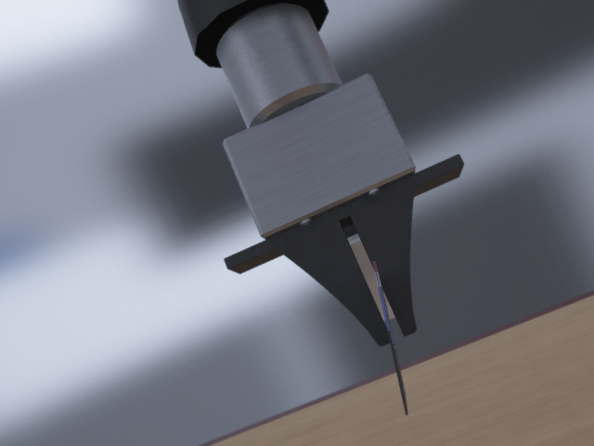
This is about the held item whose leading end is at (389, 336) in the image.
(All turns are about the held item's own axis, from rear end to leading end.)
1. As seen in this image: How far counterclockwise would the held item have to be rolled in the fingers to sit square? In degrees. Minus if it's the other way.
11.9
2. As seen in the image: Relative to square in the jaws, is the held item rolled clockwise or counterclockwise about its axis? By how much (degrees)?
Clockwise, 11.9°
